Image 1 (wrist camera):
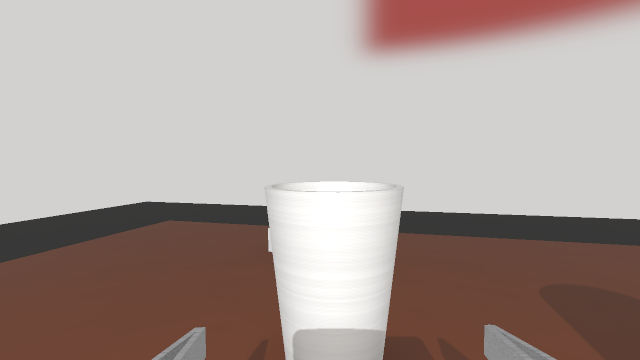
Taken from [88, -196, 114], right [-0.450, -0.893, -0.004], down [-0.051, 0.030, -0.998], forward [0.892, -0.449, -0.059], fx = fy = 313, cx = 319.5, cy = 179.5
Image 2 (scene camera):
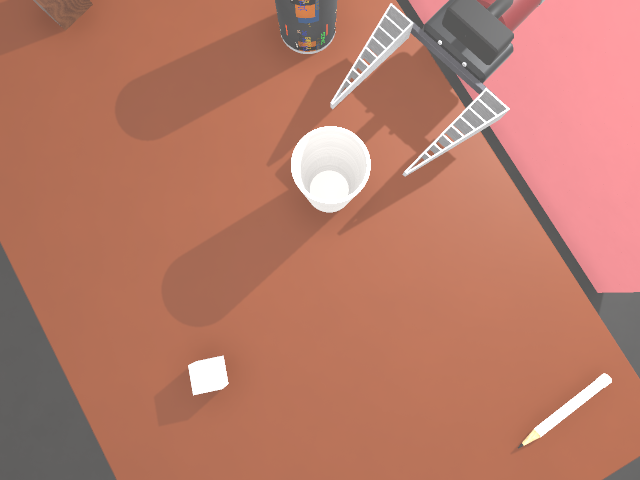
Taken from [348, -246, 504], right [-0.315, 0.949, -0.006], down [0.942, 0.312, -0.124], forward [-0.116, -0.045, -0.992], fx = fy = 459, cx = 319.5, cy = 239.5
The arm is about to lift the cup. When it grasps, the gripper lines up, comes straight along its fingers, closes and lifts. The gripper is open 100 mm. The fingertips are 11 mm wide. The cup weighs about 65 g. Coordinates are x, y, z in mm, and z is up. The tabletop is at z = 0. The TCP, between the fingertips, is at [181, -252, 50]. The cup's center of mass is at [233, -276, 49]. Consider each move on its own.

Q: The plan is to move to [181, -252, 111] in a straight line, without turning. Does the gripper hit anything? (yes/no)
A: no

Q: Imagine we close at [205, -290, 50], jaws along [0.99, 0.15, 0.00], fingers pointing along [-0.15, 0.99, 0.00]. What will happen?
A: A finger hits the cup on the way in.

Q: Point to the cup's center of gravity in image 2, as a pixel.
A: [329, 179]

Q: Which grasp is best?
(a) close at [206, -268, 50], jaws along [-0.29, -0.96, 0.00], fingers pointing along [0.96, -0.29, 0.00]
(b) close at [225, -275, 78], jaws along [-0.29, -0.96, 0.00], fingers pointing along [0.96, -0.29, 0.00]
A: (b)

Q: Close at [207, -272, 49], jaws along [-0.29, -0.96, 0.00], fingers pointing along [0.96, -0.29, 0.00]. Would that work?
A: No.

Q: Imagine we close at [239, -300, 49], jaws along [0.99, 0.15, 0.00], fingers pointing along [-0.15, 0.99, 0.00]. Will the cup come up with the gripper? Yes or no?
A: No

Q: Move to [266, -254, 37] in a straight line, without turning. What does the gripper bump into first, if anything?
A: The cup

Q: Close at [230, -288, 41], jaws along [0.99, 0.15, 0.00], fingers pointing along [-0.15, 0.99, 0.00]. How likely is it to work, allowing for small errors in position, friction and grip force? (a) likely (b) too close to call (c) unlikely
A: b
